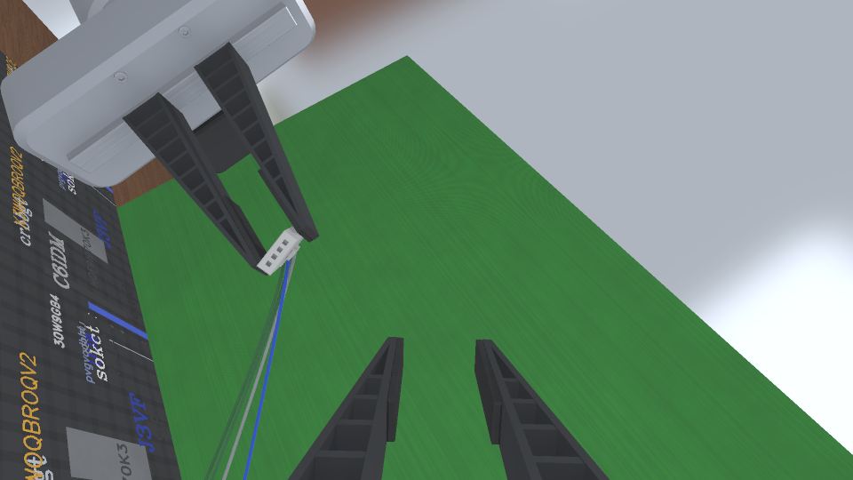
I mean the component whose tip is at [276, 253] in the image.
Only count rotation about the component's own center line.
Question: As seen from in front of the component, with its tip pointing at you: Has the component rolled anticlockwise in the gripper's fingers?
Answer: yes
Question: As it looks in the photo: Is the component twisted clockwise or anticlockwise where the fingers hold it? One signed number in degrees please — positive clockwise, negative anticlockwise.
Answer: -15
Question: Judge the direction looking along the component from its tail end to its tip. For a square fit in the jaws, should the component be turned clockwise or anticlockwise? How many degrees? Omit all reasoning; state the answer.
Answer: anticlockwise, 15 degrees
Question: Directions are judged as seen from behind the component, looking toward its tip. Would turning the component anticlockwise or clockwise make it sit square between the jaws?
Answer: anticlockwise
